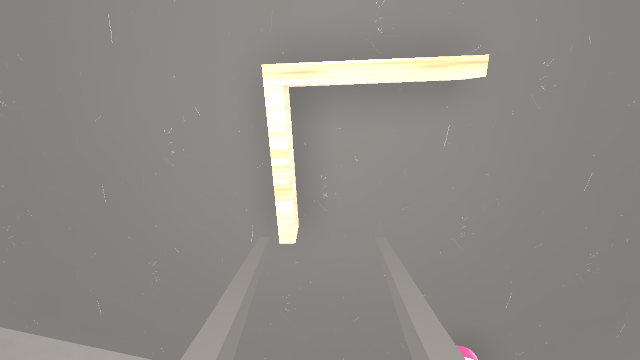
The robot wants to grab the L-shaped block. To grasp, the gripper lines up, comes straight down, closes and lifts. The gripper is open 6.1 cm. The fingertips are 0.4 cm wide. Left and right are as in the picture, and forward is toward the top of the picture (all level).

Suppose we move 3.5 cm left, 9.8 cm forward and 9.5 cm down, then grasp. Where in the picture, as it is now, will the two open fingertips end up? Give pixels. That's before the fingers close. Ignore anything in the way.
(242, 74) and (316, 73)

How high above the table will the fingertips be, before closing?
0.8 cm

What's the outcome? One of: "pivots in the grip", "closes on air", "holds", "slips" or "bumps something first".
bumps something first

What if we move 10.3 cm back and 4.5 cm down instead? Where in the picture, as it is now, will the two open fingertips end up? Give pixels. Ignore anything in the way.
(286, 315) and (356, 315)

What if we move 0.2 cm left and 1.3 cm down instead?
(270, 229) and (366, 228)

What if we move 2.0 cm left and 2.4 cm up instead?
(219, 265) and (343, 265)

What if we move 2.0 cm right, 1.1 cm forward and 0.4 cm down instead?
(304, 219) and (408, 219)

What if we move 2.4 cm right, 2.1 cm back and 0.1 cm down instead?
(311, 268) and (411, 268)

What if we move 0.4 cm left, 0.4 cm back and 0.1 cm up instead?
(263, 245) and (367, 245)

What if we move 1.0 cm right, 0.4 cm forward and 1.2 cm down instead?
(288, 223) and (386, 223)

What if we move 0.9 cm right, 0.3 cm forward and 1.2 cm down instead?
(287, 225) and (384, 225)
